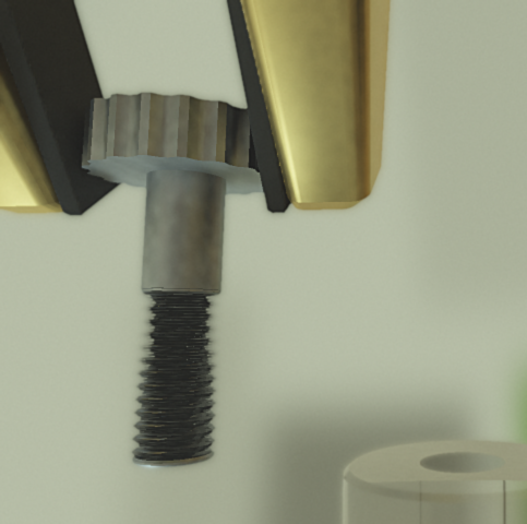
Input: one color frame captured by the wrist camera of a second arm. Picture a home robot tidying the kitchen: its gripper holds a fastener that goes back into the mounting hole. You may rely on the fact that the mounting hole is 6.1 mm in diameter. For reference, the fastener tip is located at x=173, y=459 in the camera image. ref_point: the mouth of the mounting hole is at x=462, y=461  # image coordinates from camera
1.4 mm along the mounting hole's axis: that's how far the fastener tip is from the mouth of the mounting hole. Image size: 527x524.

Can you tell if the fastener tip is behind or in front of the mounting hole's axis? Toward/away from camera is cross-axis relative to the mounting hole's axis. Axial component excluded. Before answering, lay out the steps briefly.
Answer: Tip at x=173, y=459, mounting hole at x=462, y=461
Gap along the axis ≈ 1.4 mm
Pushed straight in, it lands at x=173, y=481
Its miss has a component of 3.8 px toward the viewer
Scale that way ≈ 3.63 px/mm
Offset = 3.8 / 3.63 = 1.0 mm
=> In front
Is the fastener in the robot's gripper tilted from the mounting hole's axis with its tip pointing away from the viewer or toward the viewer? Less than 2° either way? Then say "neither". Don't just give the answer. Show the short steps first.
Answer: If it were straight, the fastener would be seen about 78° from end-on
It's seen about 79° from end-on
Its rear end leans 79 - 78 = 1° away from the viewer, so its tip points toward the viewer
=> neither
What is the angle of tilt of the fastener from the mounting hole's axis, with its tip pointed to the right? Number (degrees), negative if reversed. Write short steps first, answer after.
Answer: Tip at x=173, y=459
20 mm back along its center line: x=188, y=150
If it were straight, that would be at x=182, y=149
The difference has a component of 5.9 px to the right
At about 16.19 px/mm, that's 5.9 / 16.19 = 0.4 mm
Its rear end leans asin(0.4 / 20) = 1° that way, so its tip points to the left
=> -1
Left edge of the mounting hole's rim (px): x=420, y=464
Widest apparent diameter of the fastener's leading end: 83 px
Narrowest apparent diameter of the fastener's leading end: 15 px
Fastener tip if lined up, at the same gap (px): x=462, y=442
